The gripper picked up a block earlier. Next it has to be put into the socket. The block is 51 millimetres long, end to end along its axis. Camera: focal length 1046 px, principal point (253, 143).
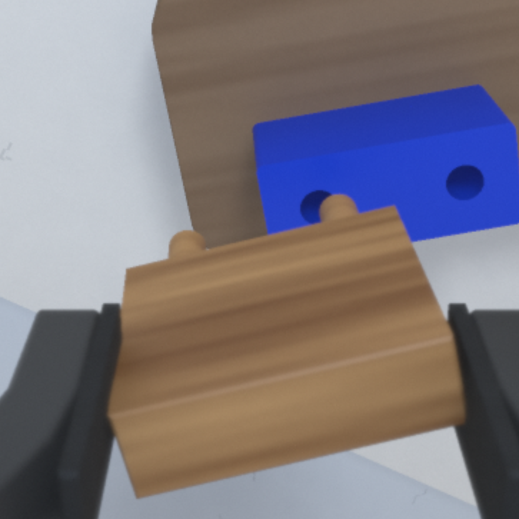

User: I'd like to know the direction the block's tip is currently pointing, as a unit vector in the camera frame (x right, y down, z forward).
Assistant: [-0.06, -0.35, 0.93]

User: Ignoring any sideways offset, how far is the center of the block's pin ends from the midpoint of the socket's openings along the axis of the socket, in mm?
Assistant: 8 mm

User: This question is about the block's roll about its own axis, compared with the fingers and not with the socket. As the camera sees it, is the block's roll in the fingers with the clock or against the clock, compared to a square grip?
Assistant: against the clock

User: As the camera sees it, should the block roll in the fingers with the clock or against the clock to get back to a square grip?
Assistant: with the clock

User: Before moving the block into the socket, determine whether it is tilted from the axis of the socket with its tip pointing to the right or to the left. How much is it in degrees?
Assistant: left, 1°

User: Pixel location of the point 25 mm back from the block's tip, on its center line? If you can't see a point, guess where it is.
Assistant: (274, 307)

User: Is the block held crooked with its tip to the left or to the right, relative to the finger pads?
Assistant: left

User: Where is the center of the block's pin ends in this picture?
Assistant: (262, 227)

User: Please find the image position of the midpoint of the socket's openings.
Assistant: (392, 195)

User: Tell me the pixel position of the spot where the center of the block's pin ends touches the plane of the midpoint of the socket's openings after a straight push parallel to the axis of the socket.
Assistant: (260, 207)

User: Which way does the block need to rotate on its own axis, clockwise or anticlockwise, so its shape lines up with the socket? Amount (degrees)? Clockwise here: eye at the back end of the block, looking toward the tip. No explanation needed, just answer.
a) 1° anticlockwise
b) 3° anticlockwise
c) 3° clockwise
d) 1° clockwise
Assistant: c

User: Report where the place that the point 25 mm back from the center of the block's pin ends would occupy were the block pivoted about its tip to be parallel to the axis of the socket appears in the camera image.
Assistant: (270, 305)
